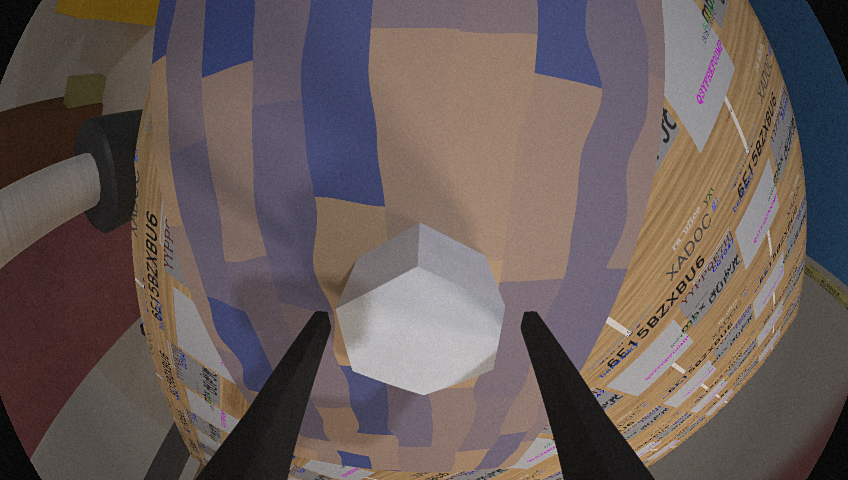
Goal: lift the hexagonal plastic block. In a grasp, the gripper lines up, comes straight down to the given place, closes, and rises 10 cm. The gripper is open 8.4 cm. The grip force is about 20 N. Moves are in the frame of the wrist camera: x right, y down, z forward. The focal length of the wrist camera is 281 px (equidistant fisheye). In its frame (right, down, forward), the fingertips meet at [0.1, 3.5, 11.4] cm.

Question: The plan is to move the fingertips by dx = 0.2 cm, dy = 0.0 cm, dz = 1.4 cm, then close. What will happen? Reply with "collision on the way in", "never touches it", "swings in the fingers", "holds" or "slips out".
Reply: holds
